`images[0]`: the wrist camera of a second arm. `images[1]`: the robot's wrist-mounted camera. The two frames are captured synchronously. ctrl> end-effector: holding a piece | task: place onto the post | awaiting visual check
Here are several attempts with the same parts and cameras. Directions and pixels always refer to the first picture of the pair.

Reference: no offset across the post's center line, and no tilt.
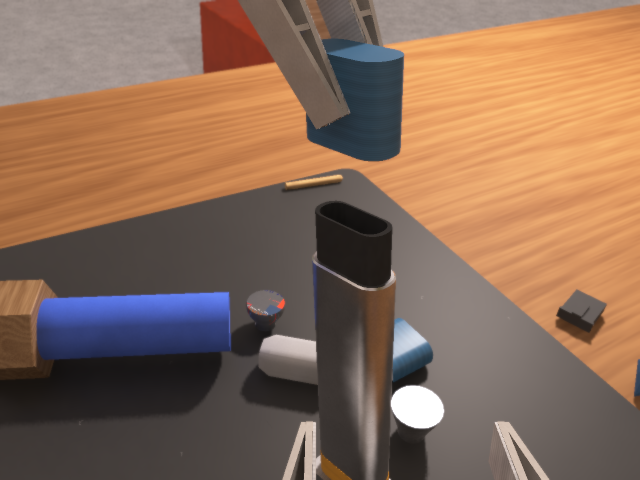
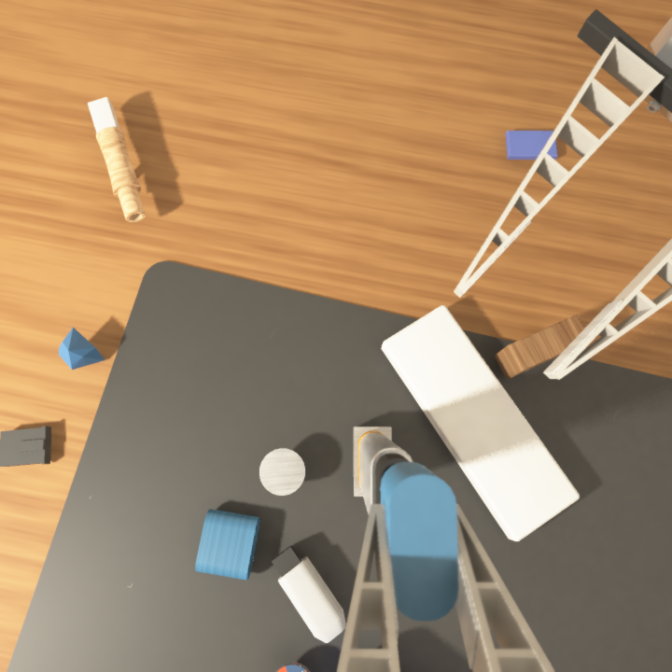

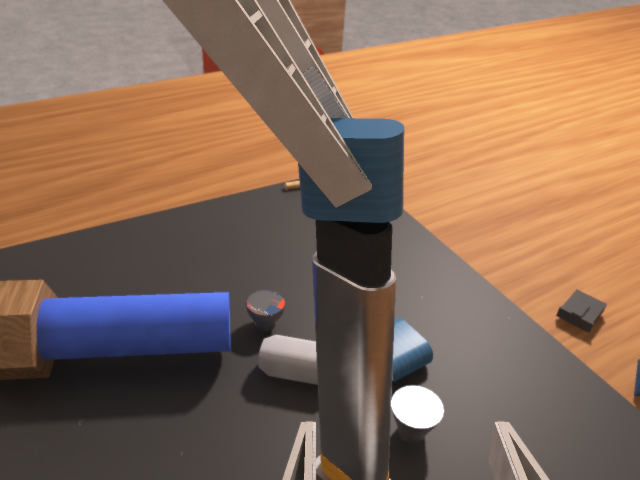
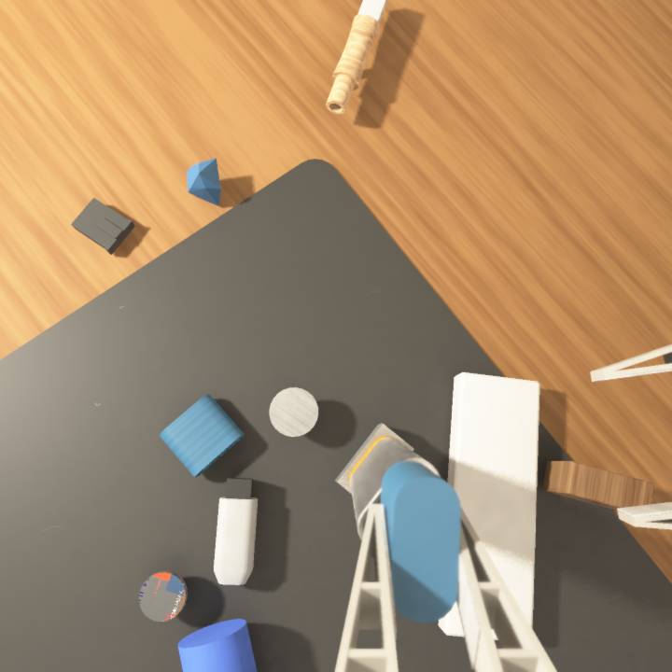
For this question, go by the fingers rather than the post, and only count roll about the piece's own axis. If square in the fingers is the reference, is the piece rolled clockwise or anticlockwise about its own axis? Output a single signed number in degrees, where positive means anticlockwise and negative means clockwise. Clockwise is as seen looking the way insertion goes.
-4
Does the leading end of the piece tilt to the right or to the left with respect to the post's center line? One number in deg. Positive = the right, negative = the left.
+2
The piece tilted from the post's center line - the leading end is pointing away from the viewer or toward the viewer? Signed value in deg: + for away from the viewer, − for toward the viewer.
+1
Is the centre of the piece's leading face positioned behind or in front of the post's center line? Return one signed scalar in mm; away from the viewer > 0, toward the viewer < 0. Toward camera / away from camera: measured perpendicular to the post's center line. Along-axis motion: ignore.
+0.3
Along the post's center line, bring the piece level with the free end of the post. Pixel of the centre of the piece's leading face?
(352, 217)
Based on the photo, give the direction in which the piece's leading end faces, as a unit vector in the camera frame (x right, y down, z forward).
[0.06, 0.85, 0.53]

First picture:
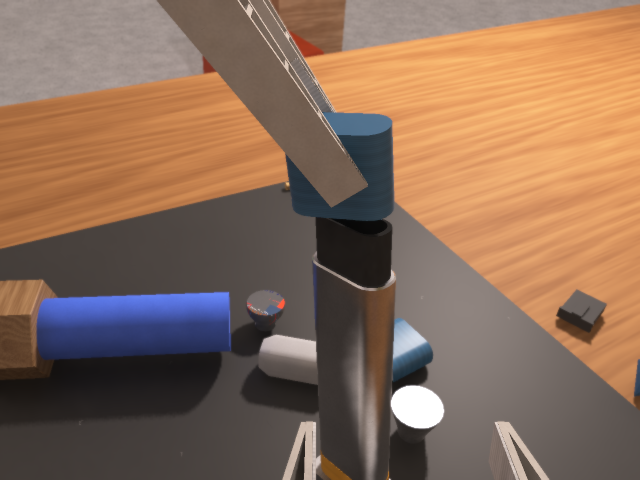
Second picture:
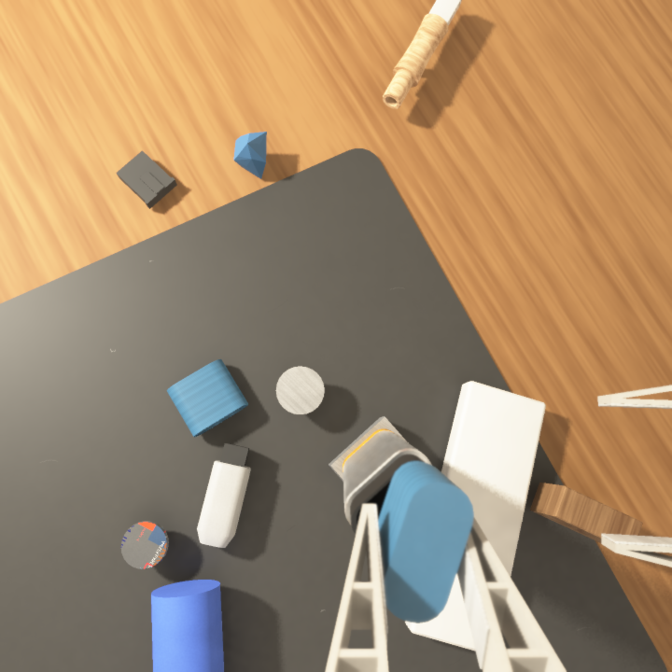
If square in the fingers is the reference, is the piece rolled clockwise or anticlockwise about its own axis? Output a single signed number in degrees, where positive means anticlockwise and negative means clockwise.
-19
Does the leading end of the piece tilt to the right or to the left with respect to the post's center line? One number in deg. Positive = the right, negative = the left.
+3
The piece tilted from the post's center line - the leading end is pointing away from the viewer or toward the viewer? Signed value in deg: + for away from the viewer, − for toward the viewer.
+3
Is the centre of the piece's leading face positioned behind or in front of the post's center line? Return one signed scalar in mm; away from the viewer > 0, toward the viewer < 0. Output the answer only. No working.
-3.2
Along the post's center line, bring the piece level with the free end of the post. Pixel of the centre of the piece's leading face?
(343, 222)
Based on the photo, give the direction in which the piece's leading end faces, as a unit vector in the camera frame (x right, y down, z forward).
[0.09, 0.83, 0.55]

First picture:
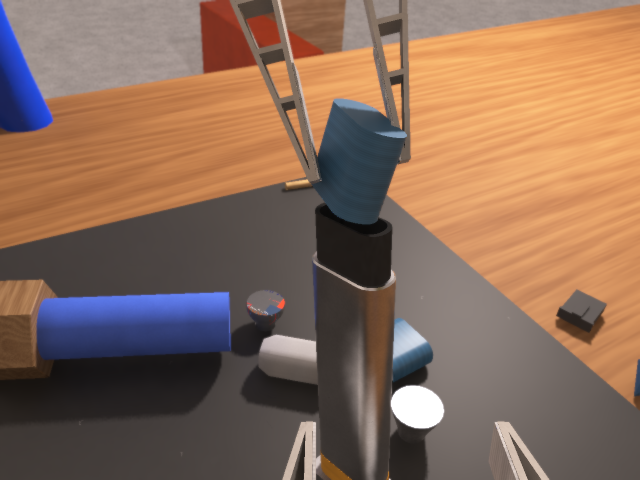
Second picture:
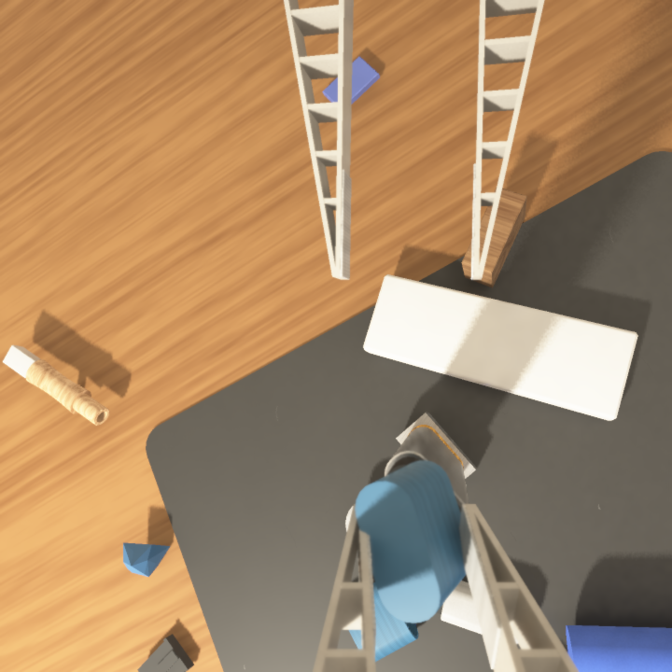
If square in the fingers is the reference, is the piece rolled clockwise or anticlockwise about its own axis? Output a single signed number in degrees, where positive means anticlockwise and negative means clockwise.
+19
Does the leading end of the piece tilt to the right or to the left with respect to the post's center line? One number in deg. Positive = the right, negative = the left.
-17
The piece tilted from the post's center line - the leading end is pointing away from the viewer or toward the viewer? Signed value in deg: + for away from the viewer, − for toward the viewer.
-5
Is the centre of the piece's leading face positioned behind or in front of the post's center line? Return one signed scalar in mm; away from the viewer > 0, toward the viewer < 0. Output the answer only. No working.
+0.6
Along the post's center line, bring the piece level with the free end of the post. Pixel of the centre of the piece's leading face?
(342, 217)
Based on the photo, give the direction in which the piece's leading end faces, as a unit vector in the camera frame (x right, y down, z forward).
[-0.27, 0.86, 0.43]
